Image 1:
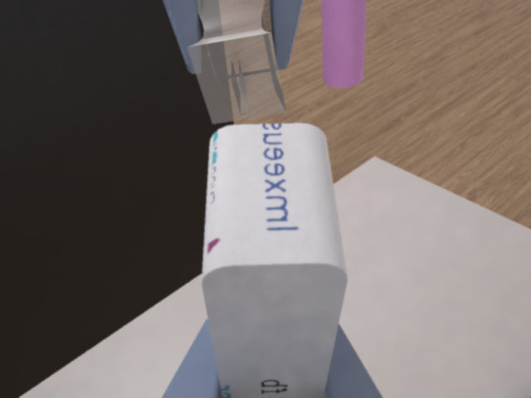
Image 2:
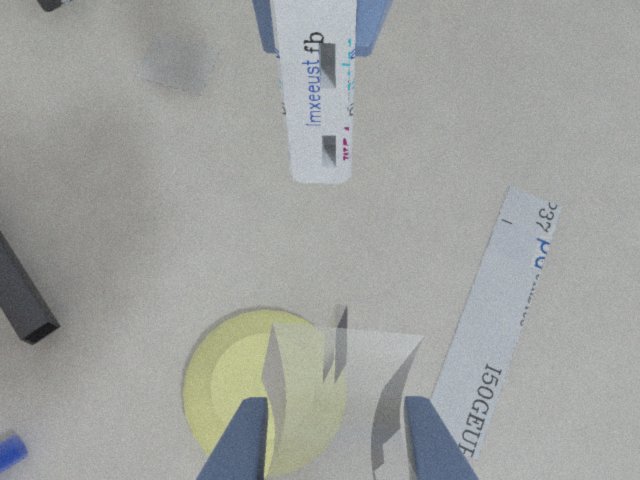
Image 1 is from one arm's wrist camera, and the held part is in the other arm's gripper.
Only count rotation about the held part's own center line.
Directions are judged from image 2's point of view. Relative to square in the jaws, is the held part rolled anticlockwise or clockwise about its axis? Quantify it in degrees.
Clockwise, 10°

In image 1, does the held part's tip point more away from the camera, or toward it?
Toward

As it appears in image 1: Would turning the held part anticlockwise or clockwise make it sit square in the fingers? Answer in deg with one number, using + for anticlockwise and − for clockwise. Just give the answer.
-10
